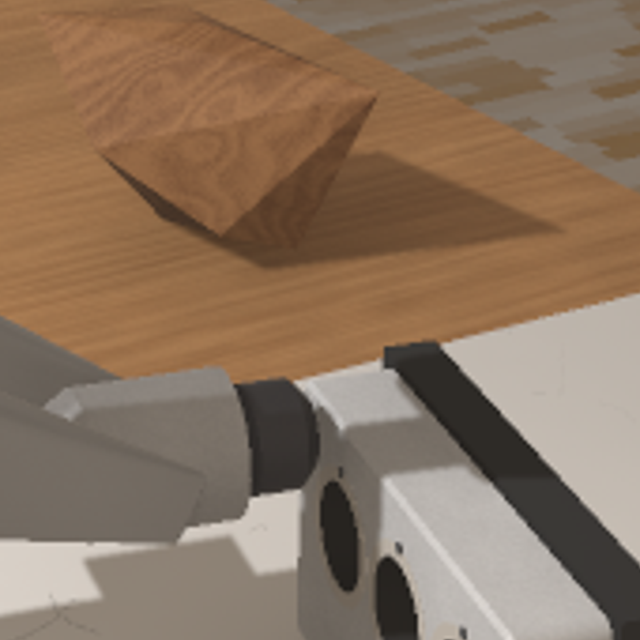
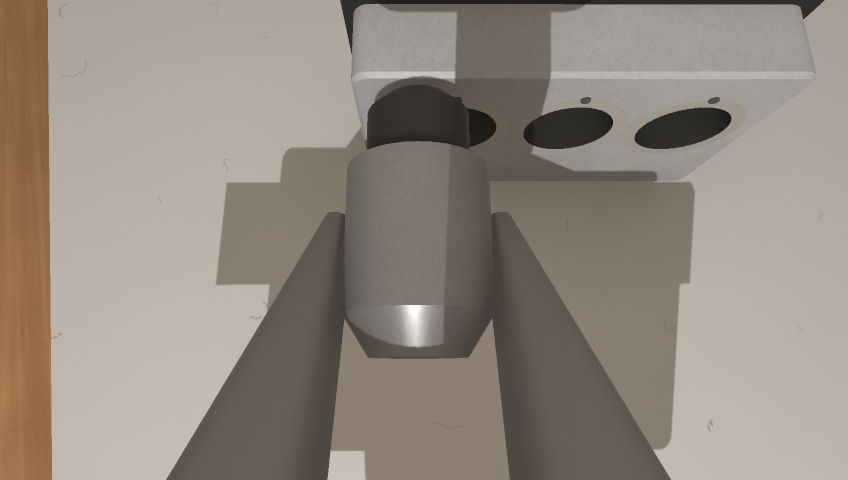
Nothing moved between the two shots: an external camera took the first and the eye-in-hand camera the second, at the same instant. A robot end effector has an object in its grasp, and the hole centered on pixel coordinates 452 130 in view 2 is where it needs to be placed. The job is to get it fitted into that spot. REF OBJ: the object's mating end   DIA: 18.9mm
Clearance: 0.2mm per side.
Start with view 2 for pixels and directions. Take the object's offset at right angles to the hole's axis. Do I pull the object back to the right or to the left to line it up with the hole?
right
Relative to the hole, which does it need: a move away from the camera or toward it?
away
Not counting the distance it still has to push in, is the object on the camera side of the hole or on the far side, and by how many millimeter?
On the camera side, 17.0 mm.
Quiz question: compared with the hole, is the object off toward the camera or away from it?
Toward it
